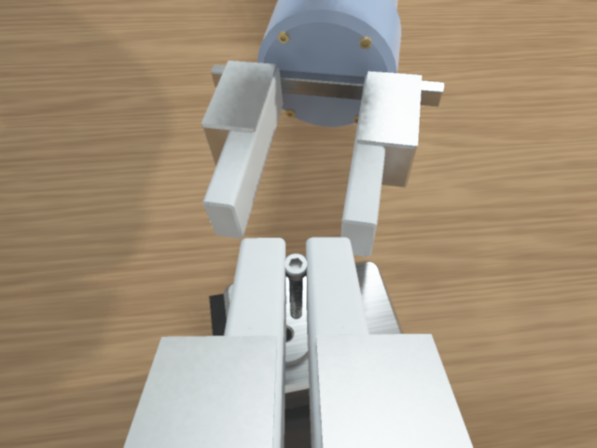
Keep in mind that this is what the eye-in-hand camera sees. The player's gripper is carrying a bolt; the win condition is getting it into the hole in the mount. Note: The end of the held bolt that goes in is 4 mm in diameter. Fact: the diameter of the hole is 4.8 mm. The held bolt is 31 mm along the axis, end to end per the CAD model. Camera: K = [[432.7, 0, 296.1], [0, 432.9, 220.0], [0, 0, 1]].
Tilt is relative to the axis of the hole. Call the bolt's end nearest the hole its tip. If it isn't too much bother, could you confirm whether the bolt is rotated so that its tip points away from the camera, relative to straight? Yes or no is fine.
Yes
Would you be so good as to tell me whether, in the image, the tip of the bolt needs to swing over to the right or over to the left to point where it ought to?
It needs to swing 2° over to the left.
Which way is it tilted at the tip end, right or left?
right
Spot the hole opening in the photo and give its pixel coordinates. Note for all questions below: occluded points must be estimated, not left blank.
(284, 333)
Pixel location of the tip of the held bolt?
(296, 313)
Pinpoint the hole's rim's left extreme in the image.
(277, 333)
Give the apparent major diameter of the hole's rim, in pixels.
14
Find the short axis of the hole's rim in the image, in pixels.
14
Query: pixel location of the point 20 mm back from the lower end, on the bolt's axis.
(296, 284)
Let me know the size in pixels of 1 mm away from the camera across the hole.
2.9
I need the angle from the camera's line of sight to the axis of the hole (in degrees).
22
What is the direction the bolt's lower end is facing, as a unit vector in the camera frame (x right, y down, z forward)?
[0.00, 0.57, 0.82]
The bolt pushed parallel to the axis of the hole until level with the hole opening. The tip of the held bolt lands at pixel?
(294, 334)
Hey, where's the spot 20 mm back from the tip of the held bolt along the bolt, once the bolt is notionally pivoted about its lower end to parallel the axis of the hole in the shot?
(299, 281)
